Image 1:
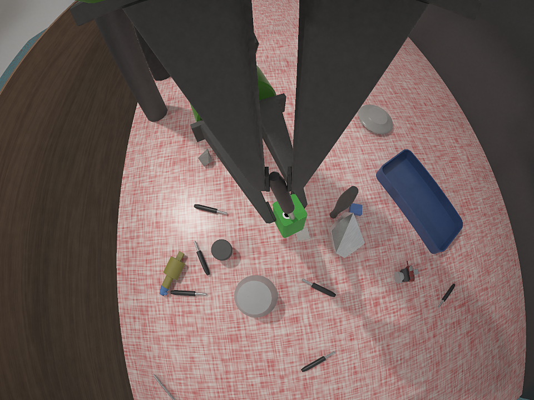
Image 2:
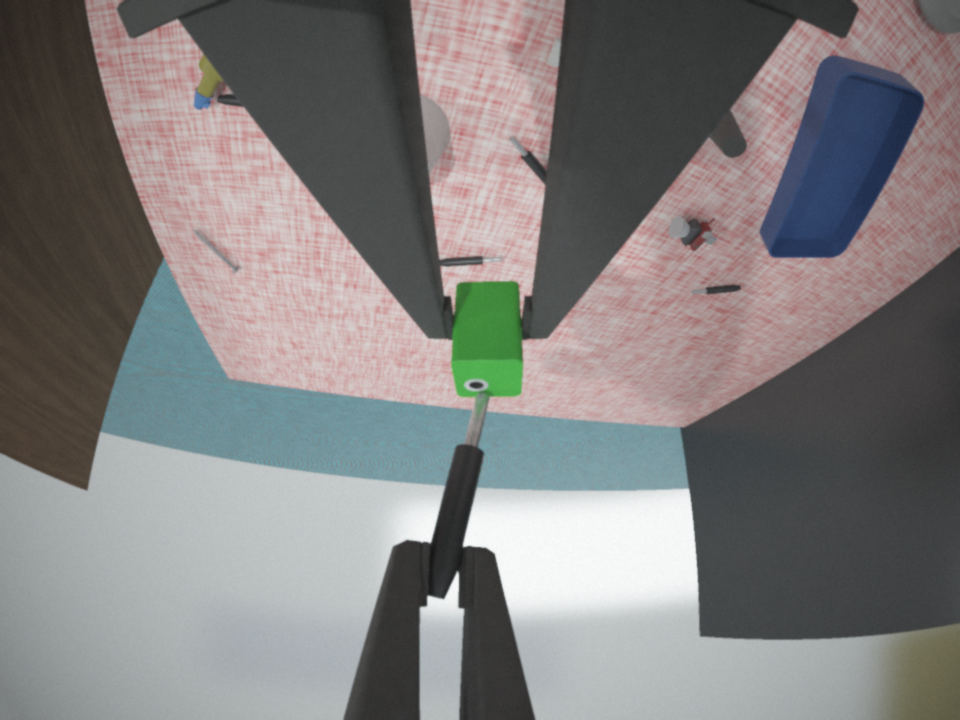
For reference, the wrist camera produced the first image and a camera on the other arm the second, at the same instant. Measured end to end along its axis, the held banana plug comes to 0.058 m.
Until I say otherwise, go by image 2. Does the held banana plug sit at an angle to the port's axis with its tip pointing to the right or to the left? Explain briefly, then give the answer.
Tip at [483, 395]
50 mm back along its center line: [441, 567]
If it were straight, that would be at [481, 573]
The difference has a component of 40.1 px to the left
At about 4.14 px/mm, that's 40.1 / 4.14 = 9.7 mm
Its back end leans asin(9.7 / 50) = 11° that way, so its tip points to the right
So: right
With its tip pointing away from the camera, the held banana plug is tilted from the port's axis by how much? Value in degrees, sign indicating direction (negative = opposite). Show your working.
If it were straight, the held banana plug would be seen about 62° from end-on
It's seen about 59° from end-on
Its back end leans 62 - 59 = 3° nearer to the camera, so its tip points further from the camera
So: 3
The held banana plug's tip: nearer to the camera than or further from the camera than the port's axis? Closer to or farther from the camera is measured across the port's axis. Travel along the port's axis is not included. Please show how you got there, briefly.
Image 2: tip at [483, 395], port at [476, 385]
Image 1: tip at [292, 217], port at [287, 214]
Let g be the gap along the axis, d the offset away from image 2's camera, and s the offset to the right in image 2
s ≈ 2.1 mm
In image 2 it looks 2.9 mm out along the axis: 0.87 g + 0.5 d = 2.9
In image 1 it looks -1.8 mm out along the axis: 0.38 g - 0.81 d + 0.44 s = -1.8
Solving: g = 1.1 mm, d = 3.9 mm
So: further
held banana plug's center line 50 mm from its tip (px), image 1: [277, 183]
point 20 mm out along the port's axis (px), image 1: [288, 202]
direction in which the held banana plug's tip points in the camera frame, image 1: [0.23, 0.41, 0.88]
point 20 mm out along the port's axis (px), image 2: [475, 451]
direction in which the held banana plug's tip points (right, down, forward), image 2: [0.20, -0.78, 0.59]
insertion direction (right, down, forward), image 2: [0.01, -0.84, 0.55]
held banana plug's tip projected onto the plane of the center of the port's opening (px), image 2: [483, 391]
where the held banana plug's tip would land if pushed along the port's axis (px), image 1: [292, 218]
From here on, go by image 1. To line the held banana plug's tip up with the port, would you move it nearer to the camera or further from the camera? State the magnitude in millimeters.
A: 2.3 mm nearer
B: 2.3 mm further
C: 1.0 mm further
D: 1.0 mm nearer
B
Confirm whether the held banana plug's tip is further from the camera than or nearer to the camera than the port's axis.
nearer
